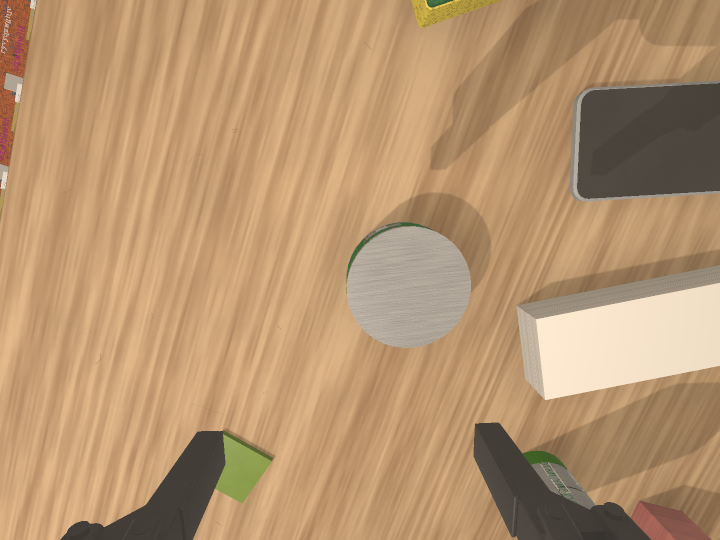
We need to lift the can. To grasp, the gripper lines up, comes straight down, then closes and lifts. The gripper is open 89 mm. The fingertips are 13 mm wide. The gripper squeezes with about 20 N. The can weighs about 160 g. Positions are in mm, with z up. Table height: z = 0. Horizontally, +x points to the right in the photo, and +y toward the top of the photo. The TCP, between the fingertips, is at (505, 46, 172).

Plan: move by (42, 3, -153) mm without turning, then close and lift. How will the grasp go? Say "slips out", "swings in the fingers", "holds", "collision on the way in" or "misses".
holds

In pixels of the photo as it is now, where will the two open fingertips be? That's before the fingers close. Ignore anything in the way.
(343, 309) and (465, 307)

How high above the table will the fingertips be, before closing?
19 mm

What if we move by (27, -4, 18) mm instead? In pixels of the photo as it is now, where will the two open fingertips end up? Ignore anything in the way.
(293, 494) and (572, 485)

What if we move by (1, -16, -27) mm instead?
(247, 441) and (455, 434)
